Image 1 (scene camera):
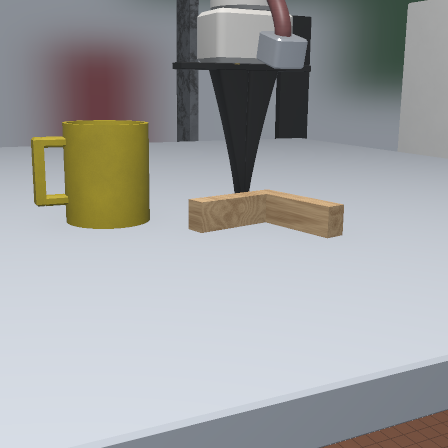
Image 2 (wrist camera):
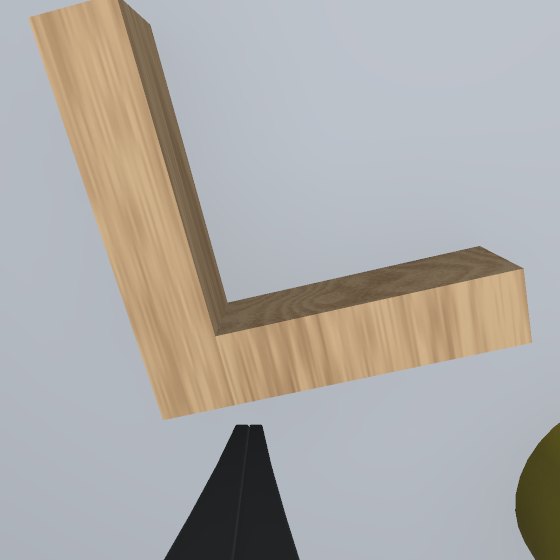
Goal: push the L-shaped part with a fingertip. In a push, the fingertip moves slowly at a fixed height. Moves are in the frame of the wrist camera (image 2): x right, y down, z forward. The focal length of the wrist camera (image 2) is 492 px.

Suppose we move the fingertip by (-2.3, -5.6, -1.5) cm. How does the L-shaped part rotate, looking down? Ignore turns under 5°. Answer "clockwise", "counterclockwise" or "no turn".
clockwise

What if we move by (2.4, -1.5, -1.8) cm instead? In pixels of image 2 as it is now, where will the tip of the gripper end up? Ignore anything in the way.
(342, 406)
